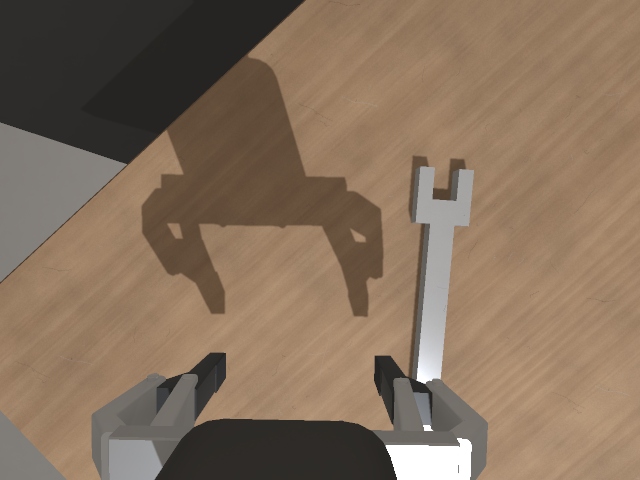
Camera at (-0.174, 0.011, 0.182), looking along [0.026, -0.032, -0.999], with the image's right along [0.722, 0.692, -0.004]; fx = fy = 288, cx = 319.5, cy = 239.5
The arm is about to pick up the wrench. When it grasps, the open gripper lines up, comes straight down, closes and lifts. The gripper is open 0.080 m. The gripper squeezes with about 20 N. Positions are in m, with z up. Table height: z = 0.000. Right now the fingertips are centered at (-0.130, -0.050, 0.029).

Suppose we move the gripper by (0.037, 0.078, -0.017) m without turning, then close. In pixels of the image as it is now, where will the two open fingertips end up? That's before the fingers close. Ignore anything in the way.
(371, 301) and (506, 303)

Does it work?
No.

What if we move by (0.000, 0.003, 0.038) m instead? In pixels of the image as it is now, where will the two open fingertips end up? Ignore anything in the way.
(200, 403) and (396, 407)

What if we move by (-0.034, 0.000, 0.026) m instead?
(150, 340) and (329, 343)
